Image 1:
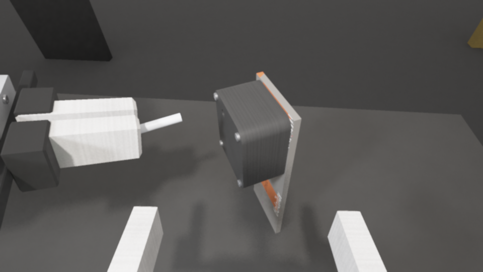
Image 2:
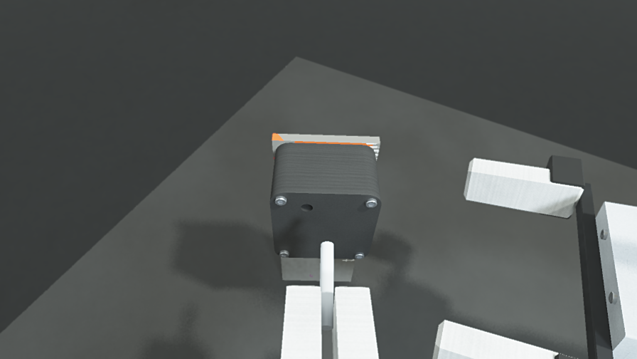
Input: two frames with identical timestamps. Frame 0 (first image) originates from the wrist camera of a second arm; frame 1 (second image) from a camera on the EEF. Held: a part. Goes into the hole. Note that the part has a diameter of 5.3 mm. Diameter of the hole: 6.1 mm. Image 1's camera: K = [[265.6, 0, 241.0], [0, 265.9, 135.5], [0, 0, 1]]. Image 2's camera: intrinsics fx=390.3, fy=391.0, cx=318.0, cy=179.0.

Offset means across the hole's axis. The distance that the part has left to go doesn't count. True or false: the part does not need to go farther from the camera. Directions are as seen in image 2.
False

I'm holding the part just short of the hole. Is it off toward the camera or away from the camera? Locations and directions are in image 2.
It's off toward the camera.

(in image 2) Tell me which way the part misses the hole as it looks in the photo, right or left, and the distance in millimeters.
Right, 9.5 millimeters

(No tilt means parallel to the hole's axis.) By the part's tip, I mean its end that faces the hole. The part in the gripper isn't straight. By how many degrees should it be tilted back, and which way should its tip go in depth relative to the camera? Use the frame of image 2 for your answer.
3°, tip away from the camera
